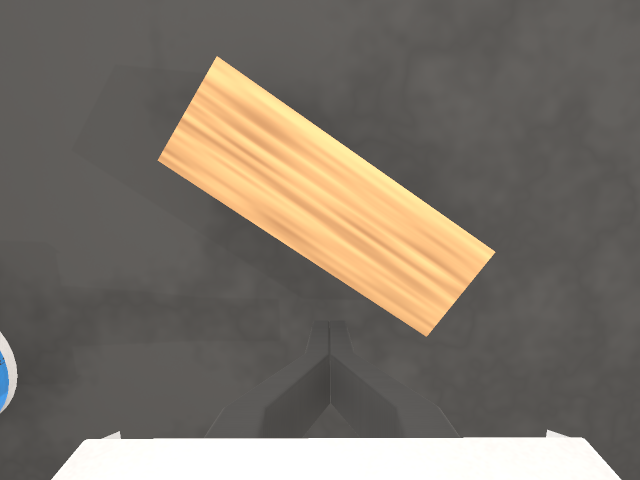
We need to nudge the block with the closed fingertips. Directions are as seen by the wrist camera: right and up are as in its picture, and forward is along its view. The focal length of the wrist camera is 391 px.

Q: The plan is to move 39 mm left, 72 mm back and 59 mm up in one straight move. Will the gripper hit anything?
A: No

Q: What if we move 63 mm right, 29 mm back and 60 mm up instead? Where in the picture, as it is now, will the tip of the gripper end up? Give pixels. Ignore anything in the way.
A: [533, 175]

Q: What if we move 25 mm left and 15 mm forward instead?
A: [270, 334]

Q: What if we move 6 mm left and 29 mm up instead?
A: [314, 269]

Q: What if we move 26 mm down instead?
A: [329, 409]

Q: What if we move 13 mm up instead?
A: [329, 311]
